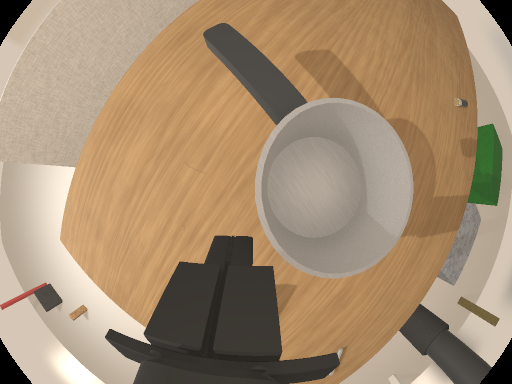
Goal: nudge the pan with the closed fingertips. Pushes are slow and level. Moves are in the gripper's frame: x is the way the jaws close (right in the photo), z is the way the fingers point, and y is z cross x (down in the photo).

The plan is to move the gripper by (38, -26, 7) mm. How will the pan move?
It slides along with almost no turn.
